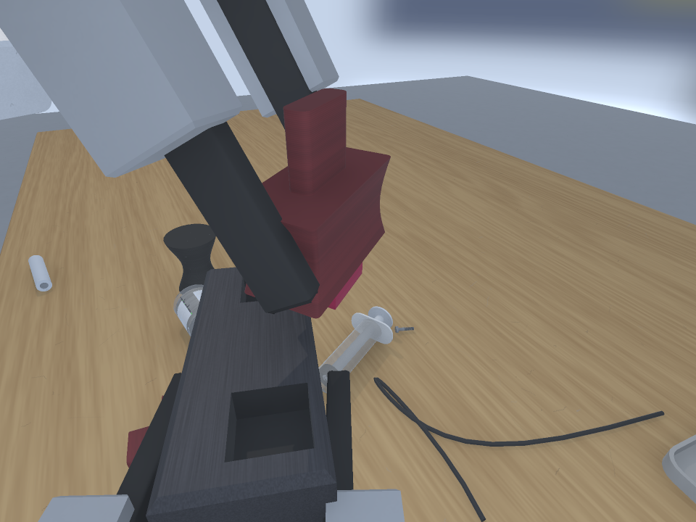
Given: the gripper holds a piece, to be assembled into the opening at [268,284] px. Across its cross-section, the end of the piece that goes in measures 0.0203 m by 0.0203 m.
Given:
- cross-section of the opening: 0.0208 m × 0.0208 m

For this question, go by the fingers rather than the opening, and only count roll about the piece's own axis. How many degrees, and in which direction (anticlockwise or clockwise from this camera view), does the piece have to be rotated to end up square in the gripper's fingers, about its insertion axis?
10°, anticlockwise
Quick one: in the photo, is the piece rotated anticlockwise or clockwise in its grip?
It's rotated clockwise in its grip.
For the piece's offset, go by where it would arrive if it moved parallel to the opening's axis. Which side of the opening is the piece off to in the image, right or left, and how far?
Right, 19.4 mm
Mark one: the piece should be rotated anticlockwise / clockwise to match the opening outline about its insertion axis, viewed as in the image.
anticlockwise
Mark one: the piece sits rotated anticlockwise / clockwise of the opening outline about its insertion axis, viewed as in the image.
clockwise
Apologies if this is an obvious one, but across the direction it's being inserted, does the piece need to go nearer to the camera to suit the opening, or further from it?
further
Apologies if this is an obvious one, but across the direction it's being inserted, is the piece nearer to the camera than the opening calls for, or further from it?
nearer
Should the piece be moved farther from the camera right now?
Yes
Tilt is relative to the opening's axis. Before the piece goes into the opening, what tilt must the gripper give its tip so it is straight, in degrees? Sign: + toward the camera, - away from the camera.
+7°
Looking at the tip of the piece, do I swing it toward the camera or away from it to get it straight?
Toward
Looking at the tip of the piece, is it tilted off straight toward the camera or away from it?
Away
